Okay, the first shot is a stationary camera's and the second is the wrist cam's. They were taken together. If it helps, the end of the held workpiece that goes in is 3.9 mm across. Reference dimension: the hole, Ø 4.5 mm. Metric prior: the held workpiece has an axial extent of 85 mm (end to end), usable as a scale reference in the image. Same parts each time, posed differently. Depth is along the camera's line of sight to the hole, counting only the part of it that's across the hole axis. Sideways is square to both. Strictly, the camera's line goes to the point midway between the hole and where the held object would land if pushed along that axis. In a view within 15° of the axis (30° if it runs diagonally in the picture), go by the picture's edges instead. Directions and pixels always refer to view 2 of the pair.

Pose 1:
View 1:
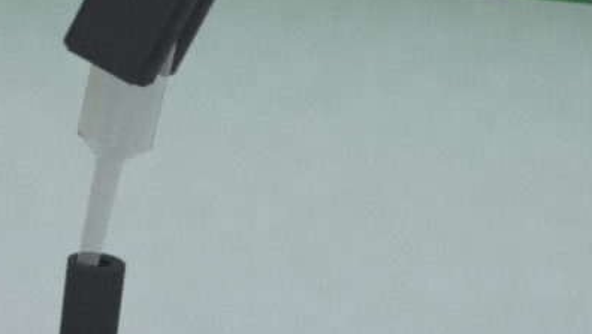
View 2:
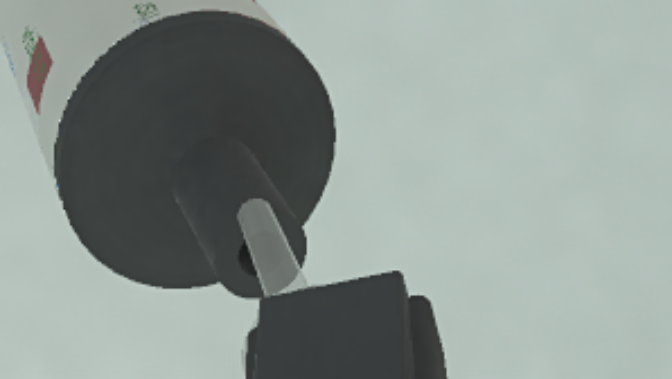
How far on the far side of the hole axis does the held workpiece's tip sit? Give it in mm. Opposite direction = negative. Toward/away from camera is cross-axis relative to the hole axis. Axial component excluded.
-5
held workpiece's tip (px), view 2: (254, 213)
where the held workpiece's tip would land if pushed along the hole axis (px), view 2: (249, 206)

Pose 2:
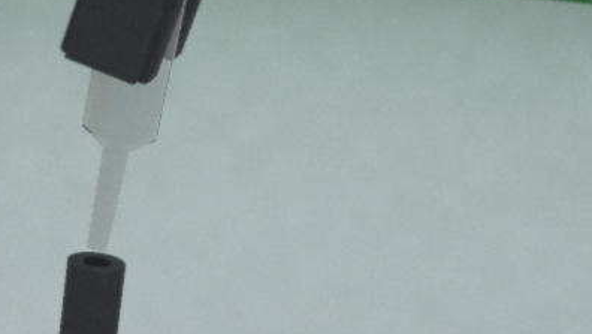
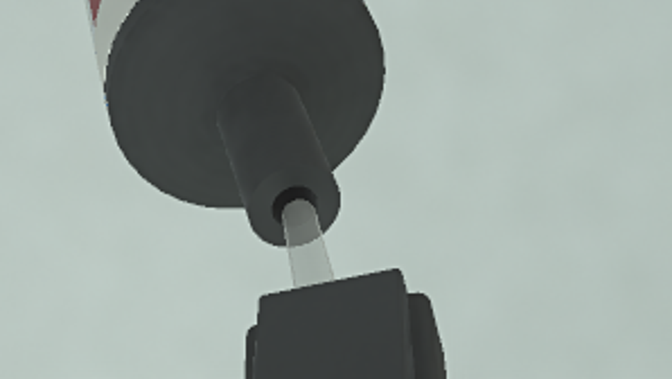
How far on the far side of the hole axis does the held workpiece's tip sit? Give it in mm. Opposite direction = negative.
-1
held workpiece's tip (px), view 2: (298, 214)
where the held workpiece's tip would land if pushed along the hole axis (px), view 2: (292, 197)

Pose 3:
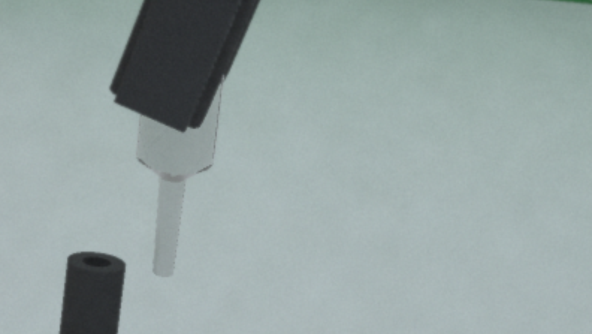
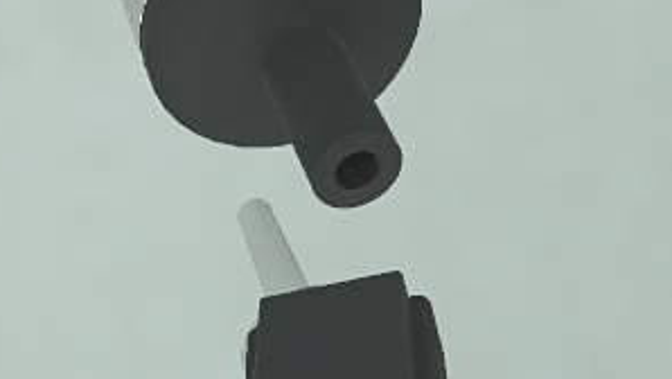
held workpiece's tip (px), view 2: (254, 213)
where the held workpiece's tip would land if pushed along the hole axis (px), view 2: (253, 210)

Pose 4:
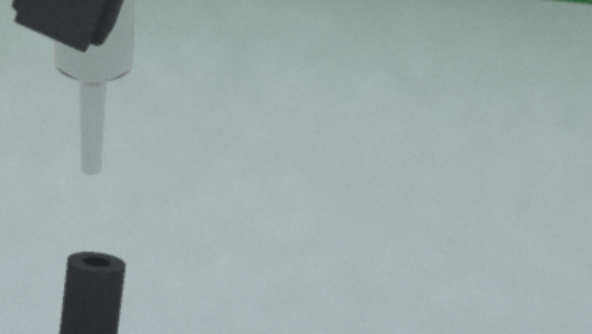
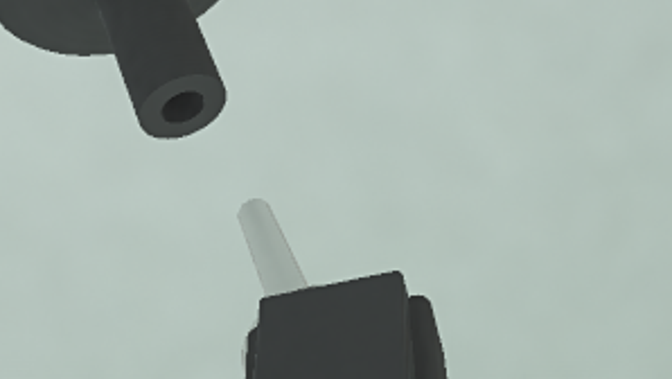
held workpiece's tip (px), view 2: (254, 213)
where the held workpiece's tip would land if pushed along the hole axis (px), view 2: (207, 97)

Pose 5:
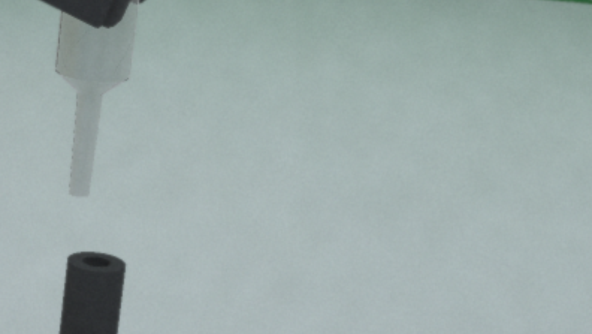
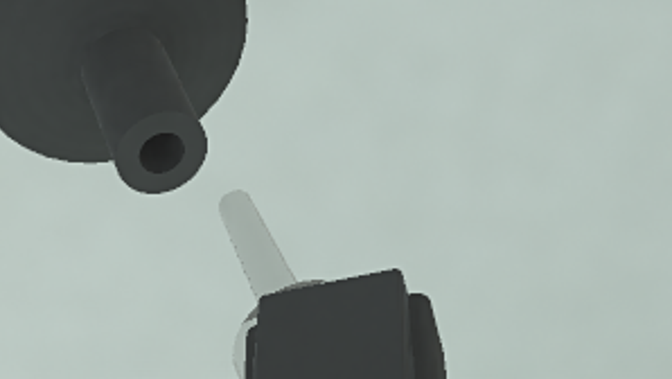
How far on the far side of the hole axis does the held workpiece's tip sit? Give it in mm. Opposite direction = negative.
2
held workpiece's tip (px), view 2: (234, 204)
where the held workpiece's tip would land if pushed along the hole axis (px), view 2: (206, 146)

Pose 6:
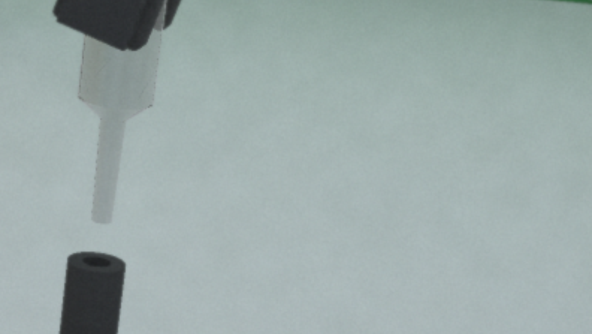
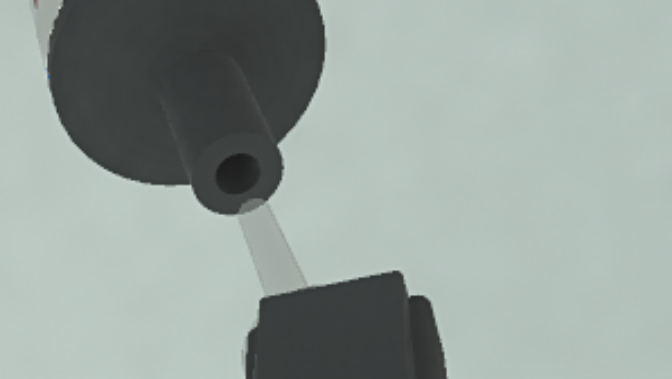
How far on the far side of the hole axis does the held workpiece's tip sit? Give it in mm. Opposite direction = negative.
0
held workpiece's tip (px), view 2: (254, 213)
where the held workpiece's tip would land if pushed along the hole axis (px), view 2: (238, 174)
